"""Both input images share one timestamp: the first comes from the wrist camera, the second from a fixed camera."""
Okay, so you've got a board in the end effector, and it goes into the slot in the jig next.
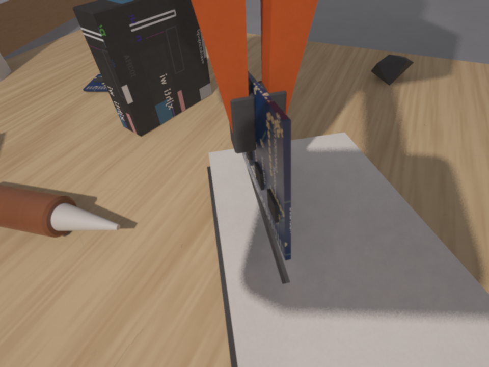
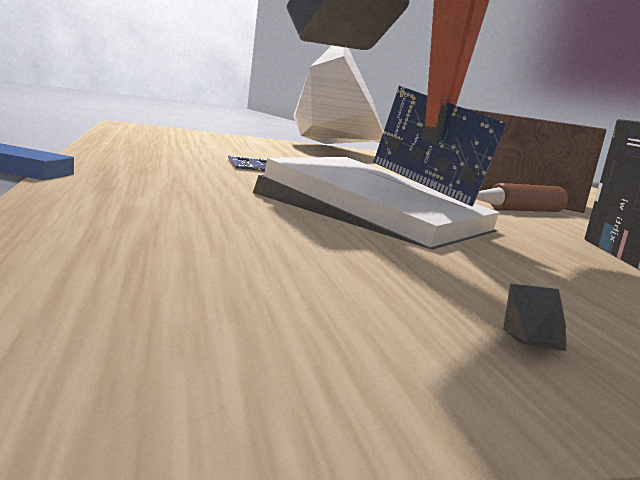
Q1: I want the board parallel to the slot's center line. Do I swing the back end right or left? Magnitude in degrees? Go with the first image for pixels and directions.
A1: right, 3°
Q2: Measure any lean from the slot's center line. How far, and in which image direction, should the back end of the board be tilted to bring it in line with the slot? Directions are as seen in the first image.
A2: 3° to the right
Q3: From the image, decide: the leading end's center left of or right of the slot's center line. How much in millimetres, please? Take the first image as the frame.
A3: left, 0.4 mm
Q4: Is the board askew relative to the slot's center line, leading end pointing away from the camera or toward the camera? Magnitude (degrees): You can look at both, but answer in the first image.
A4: toward, 4°
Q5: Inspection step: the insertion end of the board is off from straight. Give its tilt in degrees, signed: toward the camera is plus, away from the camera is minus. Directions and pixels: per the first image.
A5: 4°
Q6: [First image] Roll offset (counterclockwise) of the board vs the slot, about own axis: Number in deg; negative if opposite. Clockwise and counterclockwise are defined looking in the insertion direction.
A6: 2
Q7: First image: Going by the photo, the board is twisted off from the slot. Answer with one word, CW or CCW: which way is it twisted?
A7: CCW
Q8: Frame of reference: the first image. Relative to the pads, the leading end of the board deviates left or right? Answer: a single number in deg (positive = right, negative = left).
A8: 1
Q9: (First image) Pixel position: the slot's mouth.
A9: (262, 207)
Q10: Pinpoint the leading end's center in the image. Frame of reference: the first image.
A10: (260, 195)
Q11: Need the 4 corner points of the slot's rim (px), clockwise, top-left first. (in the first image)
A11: (245, 161), (250, 160), (290, 281), (282, 283)
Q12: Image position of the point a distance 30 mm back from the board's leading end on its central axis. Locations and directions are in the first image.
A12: (253, 113)
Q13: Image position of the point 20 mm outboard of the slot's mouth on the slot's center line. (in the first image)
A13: (261, 161)
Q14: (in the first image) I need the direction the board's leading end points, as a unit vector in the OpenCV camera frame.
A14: [0.10, 0.79, 0.60]
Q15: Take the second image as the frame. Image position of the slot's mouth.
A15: (414, 188)
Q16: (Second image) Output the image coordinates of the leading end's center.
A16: (420, 183)
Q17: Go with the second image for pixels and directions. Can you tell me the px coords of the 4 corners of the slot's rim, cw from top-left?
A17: (366, 171), (369, 171), (466, 207), (464, 207)
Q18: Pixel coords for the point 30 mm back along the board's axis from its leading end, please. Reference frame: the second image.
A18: (442, 123)
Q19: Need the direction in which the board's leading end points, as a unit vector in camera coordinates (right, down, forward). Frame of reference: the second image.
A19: [-0.29, 0.90, 0.34]
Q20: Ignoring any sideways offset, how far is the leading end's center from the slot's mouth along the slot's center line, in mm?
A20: 3.4 mm
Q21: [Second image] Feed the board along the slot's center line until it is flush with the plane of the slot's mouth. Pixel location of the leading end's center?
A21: (418, 190)
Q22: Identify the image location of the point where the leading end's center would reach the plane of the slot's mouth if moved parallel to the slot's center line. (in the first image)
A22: (261, 202)
